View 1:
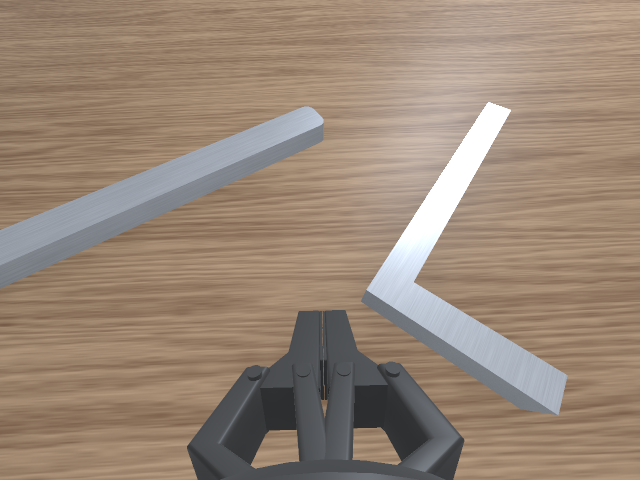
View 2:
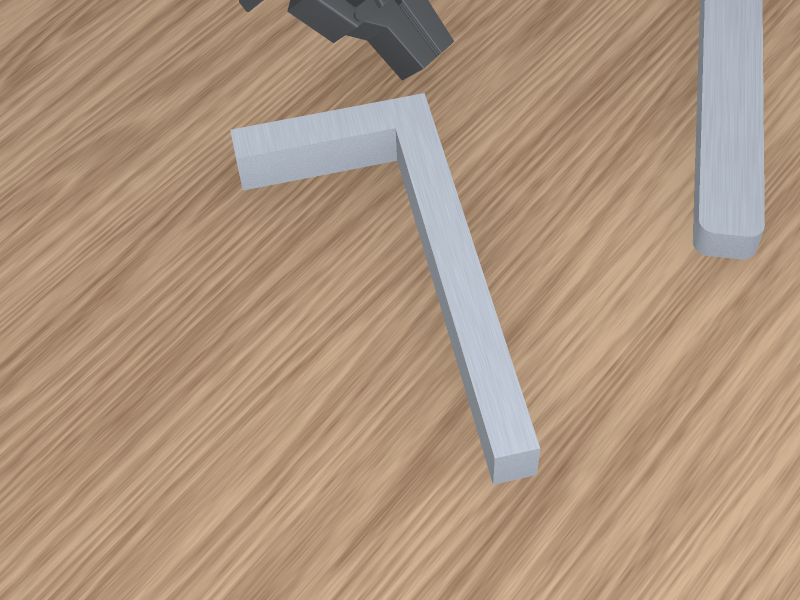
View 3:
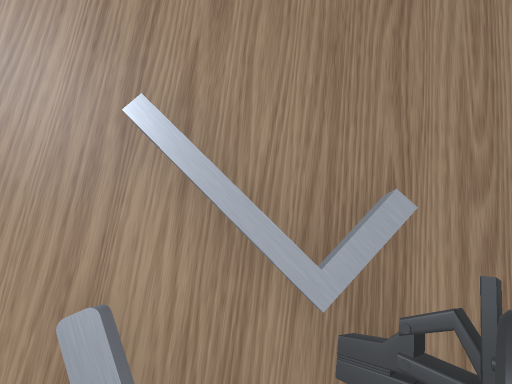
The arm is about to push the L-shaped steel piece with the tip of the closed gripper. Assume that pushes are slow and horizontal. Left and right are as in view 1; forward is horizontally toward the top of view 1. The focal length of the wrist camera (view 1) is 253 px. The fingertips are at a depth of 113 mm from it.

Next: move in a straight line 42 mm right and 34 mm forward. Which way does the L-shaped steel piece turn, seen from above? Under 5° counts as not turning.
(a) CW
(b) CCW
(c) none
c

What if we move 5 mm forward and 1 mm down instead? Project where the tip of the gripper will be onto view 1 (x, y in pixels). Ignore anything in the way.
(322, 318)

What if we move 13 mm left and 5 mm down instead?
(295, 330)

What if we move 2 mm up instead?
(322, 327)

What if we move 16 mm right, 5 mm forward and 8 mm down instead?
(356, 321)

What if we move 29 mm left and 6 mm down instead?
(260, 330)

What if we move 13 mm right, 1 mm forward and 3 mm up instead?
(351, 324)
